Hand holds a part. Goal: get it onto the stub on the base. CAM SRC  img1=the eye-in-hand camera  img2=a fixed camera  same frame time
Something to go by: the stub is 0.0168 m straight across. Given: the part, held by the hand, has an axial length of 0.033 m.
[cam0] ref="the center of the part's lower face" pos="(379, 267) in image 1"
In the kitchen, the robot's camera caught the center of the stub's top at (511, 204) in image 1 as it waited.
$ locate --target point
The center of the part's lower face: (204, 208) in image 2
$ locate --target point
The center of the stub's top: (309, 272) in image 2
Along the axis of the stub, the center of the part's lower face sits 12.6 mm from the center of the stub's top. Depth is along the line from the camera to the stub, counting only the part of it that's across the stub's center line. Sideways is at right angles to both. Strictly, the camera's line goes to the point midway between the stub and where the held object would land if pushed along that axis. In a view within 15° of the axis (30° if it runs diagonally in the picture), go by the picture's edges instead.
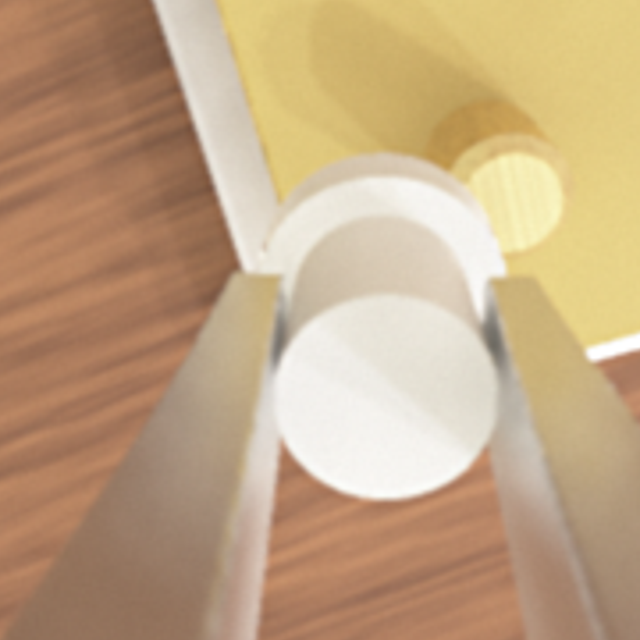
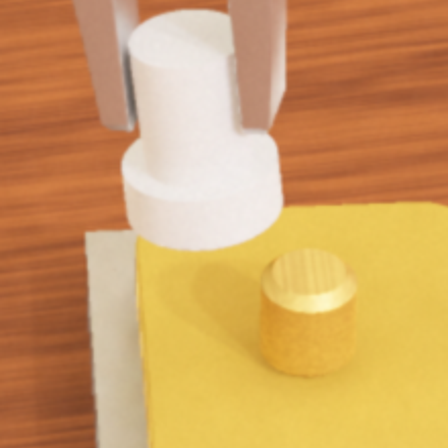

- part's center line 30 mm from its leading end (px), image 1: (385, 382)
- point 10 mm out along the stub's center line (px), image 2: (310, 226)
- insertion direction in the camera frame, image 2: [0.01, 0.84, 0.55]
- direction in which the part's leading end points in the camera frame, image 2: [0.10, 0.88, 0.46]
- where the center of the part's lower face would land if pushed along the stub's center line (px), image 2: (204, 266)
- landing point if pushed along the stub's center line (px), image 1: (366, 224)

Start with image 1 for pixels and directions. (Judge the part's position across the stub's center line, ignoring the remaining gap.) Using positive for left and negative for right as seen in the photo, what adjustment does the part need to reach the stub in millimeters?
-17.1 mm

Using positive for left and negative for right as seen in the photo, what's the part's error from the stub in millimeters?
+17.1 mm

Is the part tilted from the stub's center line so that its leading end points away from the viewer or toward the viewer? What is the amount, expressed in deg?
away, 7 degrees

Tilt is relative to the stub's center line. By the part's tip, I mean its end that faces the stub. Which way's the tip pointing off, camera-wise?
Away from the camera.

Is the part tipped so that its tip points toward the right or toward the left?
Its tip points toward the right.
